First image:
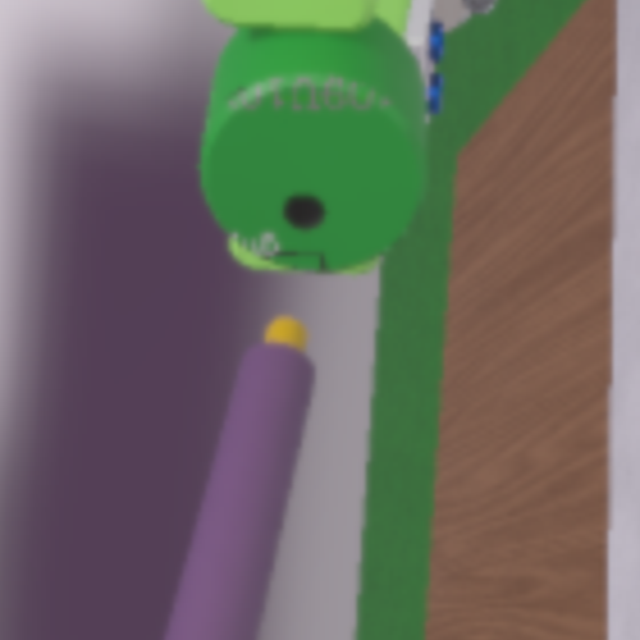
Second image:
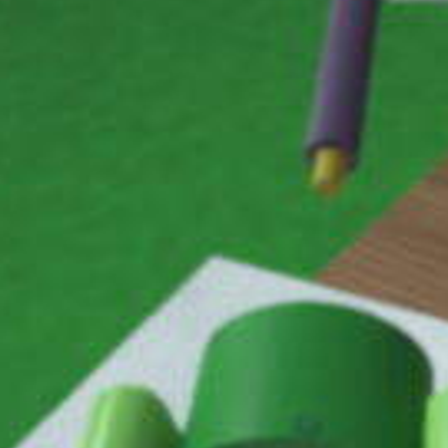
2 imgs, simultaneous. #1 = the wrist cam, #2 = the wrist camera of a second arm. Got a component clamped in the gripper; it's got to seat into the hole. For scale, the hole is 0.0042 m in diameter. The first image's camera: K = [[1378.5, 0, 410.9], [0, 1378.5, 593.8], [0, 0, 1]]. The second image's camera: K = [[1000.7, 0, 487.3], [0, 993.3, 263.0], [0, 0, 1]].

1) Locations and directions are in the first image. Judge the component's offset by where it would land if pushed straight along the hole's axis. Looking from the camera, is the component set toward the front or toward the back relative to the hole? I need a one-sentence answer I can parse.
It is set toward the front.

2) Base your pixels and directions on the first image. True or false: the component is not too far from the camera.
True

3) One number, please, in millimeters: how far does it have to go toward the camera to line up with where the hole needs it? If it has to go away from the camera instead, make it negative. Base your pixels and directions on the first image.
-5.5 mm

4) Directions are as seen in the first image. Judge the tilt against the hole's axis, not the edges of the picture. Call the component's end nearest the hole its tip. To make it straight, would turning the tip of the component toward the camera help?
No

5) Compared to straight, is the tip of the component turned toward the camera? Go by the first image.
Yes

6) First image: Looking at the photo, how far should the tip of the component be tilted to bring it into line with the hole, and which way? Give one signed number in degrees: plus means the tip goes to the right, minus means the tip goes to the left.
-6°
